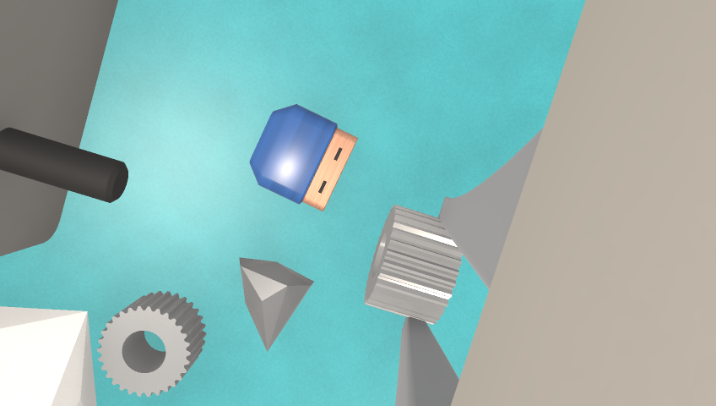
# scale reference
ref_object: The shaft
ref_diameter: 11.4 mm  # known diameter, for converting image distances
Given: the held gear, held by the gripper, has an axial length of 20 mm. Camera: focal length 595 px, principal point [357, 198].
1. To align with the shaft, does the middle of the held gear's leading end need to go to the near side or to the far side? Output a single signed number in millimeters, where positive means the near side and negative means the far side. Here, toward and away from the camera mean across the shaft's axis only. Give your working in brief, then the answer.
Leading end at [379, 253], shaft at [120, 183]
Gap along the axis ≈ 72.6 mm
Pushed straight on, it lands at [140, 180]
Its miss has a component of 17.4 px to the far side
Scale that way ≈ 1.24 px/mm
Offset = 17.4 / 1.24 = 14.0 mm
Final answer: 14.0

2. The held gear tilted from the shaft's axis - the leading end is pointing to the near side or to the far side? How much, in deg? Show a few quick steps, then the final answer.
If it were straight, the held gear would be seen about 95° from end-on
It's seen about 96° from end-on
Its rear end leans 96 - 95 = 1° to the far side, so its leading end points to the near side
Final answer: near side, 1°

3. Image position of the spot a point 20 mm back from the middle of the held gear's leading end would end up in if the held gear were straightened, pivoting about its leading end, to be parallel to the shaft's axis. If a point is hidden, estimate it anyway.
[444, 273]

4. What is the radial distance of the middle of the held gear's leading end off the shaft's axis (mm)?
14.2 mm
